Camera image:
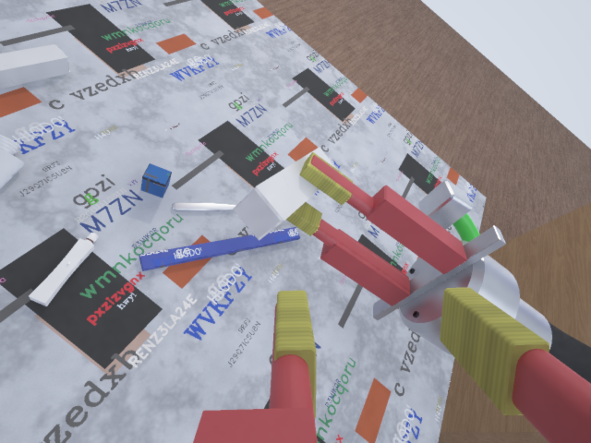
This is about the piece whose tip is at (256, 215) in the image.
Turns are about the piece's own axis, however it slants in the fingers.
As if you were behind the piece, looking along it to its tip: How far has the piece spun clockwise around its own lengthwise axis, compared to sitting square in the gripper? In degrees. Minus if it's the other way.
-8
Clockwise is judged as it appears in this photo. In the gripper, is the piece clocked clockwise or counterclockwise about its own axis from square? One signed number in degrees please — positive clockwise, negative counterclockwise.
8
